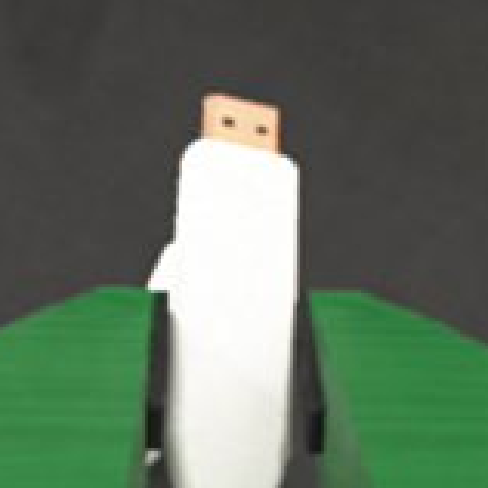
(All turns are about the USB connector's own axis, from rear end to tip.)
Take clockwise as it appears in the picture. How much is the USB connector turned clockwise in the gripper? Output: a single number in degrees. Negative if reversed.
17
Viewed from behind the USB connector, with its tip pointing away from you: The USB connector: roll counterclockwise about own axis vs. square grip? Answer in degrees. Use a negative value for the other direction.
-17
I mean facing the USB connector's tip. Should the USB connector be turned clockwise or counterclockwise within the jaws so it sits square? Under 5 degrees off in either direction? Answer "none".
clockwise
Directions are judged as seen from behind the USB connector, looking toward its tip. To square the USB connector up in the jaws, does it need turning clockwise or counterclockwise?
counterclockwise
